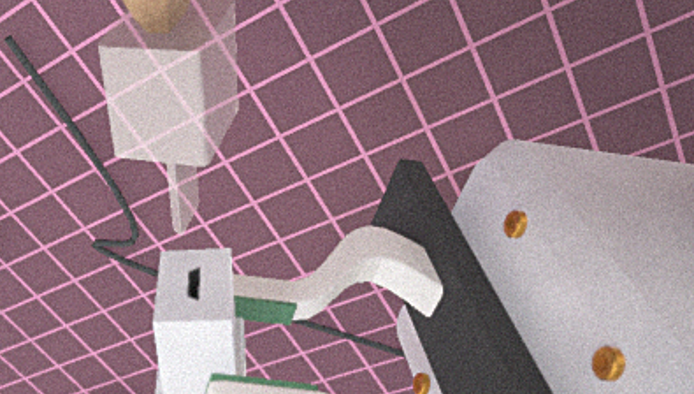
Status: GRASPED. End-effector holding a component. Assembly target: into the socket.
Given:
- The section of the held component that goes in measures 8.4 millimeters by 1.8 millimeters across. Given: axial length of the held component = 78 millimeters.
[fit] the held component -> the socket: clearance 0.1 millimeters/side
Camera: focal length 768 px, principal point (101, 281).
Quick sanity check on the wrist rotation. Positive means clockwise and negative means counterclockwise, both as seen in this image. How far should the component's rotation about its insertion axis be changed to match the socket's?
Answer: -16.4°

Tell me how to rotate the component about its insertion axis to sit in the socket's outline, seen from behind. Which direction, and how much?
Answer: Counterclockwise, 16.4 degrees

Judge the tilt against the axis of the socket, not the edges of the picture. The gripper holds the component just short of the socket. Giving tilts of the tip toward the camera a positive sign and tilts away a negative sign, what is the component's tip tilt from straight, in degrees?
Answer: -3.9°

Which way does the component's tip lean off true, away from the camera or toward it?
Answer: Away
